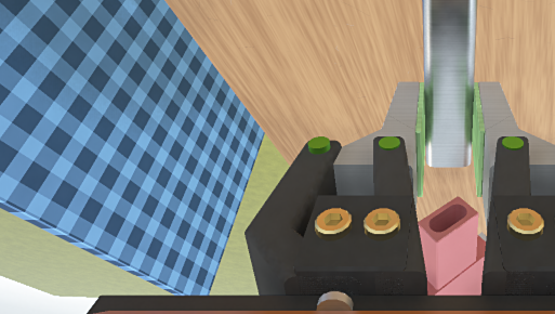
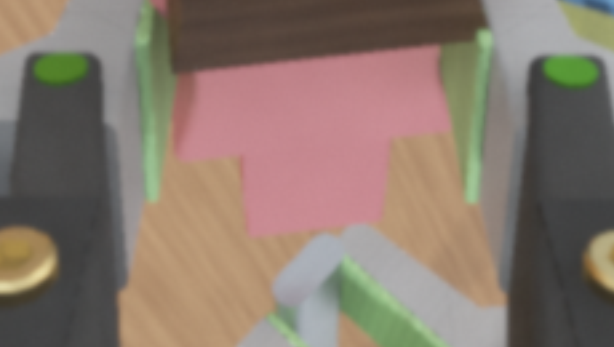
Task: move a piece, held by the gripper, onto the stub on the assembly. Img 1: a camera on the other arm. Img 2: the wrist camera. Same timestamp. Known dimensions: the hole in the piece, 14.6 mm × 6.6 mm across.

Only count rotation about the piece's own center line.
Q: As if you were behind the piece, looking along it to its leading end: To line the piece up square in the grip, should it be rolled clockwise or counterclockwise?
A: Clockwise
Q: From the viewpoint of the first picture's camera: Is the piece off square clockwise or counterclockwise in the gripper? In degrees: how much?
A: Clockwise, 8 deg
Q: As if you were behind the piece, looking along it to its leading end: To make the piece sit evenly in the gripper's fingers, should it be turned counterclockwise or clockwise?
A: Clockwise
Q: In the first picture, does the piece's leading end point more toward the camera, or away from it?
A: Toward
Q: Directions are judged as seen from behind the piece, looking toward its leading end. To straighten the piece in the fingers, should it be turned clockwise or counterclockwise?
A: Clockwise
